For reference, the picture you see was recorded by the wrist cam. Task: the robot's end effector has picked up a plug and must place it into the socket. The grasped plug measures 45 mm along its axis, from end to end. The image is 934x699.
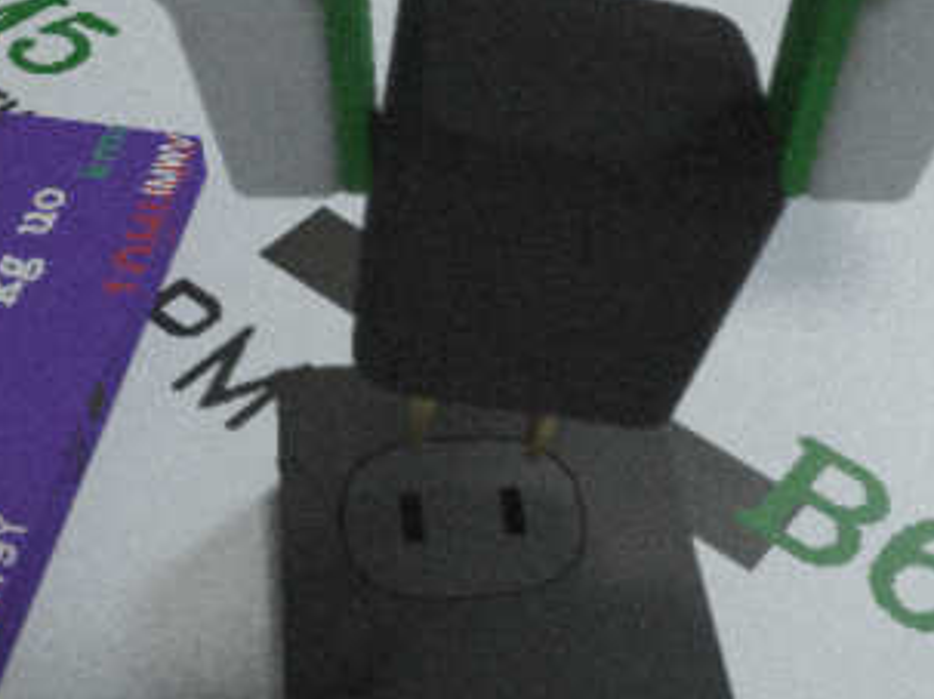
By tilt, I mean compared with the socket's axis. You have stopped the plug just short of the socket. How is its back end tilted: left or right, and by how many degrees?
Right, 9°

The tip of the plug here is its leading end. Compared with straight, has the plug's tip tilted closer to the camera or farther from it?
Closer to the camera.

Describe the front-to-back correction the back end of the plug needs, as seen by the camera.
Leaning toward the camera

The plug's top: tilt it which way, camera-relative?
Toward the camera.

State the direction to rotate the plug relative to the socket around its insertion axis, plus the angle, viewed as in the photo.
counterclockwise, 7°

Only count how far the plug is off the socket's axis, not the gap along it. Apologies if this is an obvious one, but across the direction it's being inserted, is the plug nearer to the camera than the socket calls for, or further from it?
nearer

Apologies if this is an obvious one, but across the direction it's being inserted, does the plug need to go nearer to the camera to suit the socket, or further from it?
further

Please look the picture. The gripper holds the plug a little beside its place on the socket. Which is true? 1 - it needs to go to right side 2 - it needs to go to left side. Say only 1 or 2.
2
